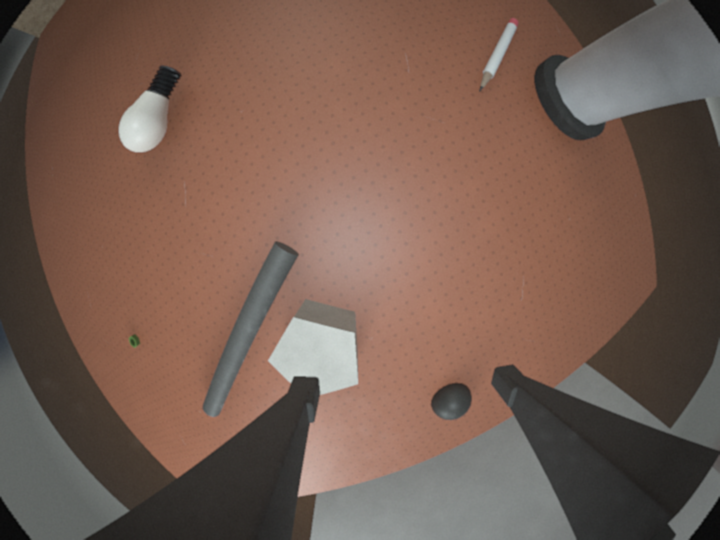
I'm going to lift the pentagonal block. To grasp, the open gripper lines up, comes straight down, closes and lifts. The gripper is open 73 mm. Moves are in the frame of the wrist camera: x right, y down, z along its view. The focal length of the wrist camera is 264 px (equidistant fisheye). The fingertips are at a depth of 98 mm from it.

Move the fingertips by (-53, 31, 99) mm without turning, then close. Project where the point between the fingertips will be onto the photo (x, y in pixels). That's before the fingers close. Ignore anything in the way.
(318, 367)

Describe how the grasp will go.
It's held firmly, and lifts cleanly.

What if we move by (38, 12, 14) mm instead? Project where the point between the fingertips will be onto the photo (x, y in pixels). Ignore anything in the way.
(478, 388)

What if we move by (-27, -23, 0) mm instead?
(343, 330)

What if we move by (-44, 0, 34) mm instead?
(315, 357)

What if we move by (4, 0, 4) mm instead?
(418, 380)

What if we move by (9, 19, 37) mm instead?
(412, 386)

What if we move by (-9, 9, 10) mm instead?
(384, 394)

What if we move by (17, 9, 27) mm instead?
(433, 377)

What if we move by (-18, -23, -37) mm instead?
(370, 366)
